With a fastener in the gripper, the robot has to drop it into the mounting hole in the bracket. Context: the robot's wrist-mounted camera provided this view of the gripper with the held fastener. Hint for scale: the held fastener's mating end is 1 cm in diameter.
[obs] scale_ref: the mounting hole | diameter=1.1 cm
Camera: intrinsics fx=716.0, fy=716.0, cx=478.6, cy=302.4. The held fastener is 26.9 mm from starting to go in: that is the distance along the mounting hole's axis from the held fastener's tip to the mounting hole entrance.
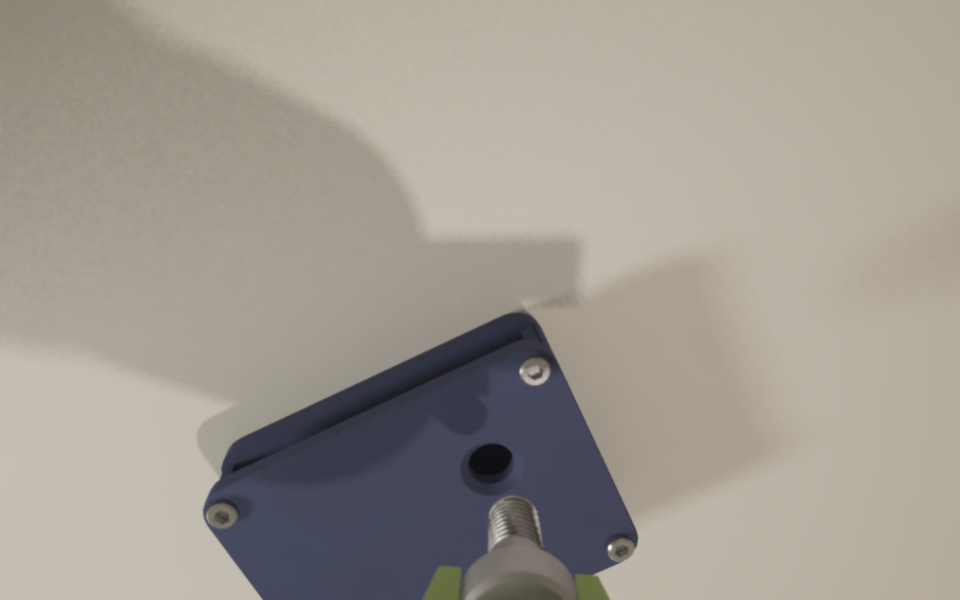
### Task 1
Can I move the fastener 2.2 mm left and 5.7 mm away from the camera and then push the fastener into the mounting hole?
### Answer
Not yet. Tilt the fastener's back end 5° right and 8° away from the camera, pivoting on its leading end. Then make that move, and push it straight in.
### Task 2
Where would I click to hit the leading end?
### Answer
x=513, y=517
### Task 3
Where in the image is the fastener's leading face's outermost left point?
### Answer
x=489, y=521
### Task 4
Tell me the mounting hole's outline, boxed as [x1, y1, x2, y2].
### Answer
[468, 448, 515, 488]
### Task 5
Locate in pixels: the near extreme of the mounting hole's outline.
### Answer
x=487, y=448
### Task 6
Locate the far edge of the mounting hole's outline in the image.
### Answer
x=496, y=487
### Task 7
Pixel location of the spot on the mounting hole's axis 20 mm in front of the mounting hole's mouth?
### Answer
x=503, y=521
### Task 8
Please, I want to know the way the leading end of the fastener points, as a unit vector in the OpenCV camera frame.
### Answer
[0.02, -0.22, 0.97]
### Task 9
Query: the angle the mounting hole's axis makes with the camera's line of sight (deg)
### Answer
33°
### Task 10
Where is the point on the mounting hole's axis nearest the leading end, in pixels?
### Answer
x=507, y=543
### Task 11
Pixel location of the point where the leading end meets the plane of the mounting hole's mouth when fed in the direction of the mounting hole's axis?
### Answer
x=497, y=445
